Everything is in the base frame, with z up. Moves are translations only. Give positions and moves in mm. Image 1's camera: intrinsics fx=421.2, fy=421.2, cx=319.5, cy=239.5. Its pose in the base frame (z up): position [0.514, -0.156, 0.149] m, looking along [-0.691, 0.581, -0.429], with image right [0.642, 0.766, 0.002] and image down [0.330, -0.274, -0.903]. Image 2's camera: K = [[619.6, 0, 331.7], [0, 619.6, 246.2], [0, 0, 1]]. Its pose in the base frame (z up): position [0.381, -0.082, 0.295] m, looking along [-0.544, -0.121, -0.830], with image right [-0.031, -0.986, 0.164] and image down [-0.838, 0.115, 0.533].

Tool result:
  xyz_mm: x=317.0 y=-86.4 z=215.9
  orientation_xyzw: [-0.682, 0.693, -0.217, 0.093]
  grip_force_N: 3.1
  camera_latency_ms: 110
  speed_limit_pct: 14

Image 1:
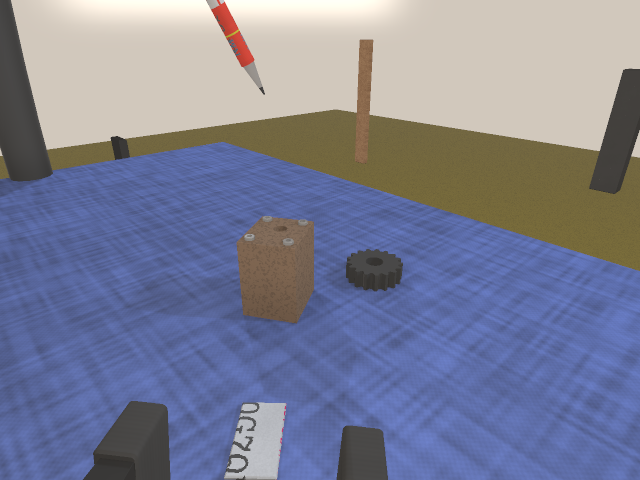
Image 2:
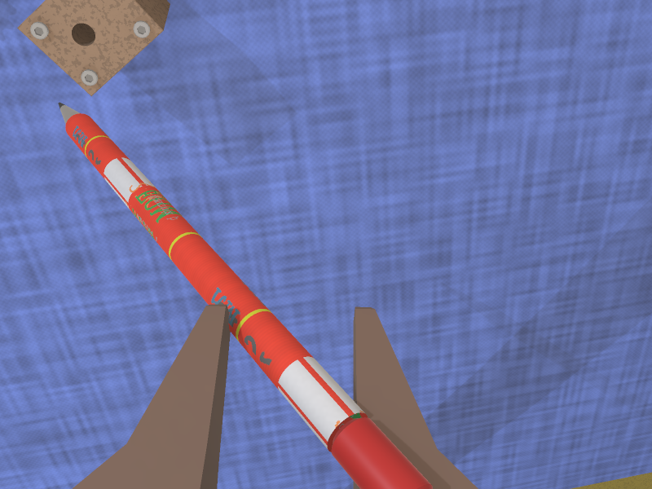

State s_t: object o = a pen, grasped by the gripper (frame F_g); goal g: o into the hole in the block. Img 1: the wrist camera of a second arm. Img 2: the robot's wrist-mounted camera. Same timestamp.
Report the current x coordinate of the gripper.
317.0
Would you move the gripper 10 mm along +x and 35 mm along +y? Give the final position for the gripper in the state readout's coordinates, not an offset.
x=327.0 y=-51.4 z=215.9
